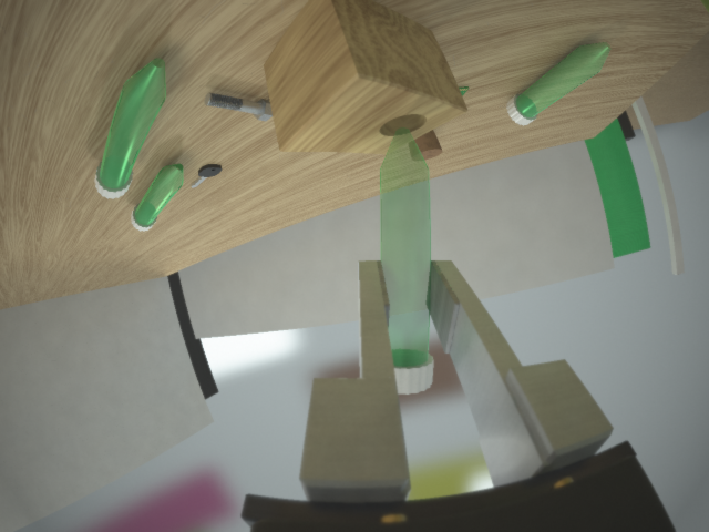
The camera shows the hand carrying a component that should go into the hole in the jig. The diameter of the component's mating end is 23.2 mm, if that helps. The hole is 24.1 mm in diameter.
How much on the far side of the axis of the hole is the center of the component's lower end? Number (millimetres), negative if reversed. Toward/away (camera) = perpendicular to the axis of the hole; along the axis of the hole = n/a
-0.3
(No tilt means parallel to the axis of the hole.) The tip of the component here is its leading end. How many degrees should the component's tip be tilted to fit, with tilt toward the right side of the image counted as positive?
-14°
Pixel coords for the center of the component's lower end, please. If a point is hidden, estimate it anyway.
(402, 129)
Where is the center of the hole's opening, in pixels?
(403, 125)
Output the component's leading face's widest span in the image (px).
12 px
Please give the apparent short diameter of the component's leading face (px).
5 px
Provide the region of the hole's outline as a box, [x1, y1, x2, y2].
[379, 114, 426, 136]
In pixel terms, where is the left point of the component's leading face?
(396, 130)
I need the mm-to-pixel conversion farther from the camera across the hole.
0.8
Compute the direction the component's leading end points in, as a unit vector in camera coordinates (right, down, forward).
[0.00, -1.00, -0.04]
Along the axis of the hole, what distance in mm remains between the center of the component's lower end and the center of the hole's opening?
2.2 mm
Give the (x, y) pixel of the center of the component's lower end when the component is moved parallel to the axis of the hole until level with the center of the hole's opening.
(401, 126)
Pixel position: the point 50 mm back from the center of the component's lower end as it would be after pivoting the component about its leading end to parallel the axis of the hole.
(431, 228)
